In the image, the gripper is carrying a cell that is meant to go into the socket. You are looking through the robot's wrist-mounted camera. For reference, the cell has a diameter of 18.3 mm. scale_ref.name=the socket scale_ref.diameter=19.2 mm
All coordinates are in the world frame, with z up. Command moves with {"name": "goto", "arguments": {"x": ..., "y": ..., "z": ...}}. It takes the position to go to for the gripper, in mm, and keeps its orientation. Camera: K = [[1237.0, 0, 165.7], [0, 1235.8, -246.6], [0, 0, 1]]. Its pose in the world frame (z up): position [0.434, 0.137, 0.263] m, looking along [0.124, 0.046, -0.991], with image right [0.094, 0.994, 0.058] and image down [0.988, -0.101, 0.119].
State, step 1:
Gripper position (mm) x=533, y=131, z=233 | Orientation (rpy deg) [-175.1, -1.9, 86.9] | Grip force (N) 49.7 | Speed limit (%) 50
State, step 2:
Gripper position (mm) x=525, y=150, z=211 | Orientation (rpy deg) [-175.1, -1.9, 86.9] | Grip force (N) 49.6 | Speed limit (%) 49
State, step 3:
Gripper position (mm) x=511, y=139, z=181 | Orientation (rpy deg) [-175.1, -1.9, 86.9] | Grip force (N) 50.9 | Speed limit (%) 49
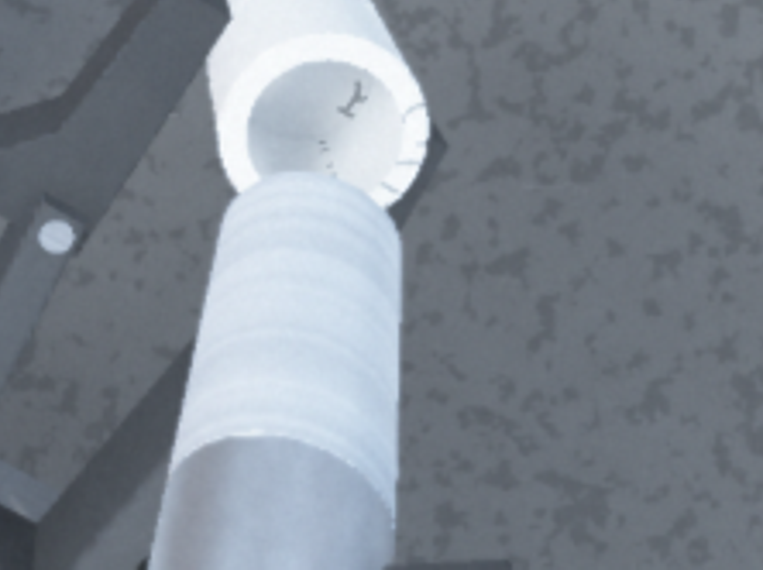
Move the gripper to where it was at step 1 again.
{"name": "goto", "arguments": {"x": 533, "y": 131, "z": 233}}
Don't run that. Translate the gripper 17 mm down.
{"name": "goto", "arguments": {"x": 511, "y": 139, "z": 164}}
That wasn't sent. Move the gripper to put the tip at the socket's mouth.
{"name": "goto", "arguments": {"x": 510, "y": 145, "z": 158}}
